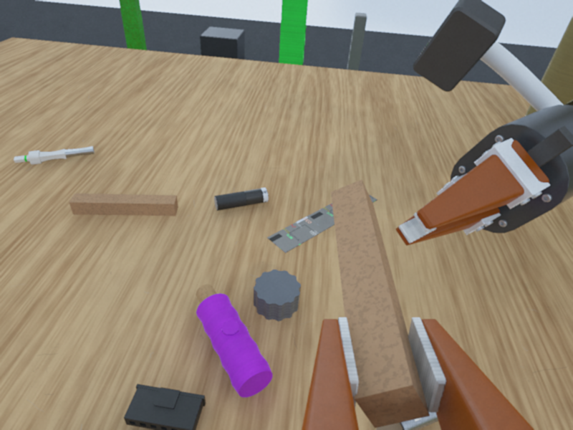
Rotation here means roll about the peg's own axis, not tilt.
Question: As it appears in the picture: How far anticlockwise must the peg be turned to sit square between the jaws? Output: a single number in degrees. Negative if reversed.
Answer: -27
